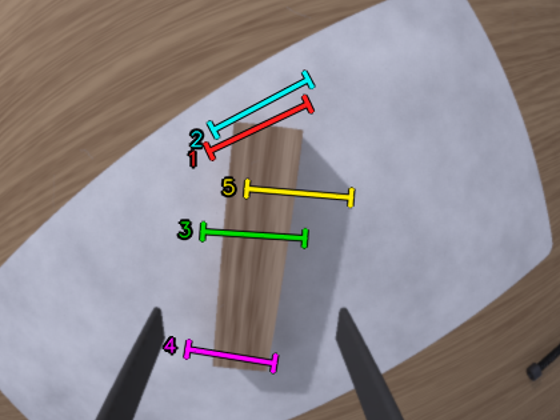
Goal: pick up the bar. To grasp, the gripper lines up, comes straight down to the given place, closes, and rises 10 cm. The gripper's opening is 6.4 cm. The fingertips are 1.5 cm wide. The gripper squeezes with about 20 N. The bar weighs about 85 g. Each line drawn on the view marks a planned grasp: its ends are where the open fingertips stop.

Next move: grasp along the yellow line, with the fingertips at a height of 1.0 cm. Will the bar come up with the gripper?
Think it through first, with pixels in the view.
Open fingertips: [246, 188] and [351, 197]
Way in: a finger hits the bar at [244, 180].
Answer: No.
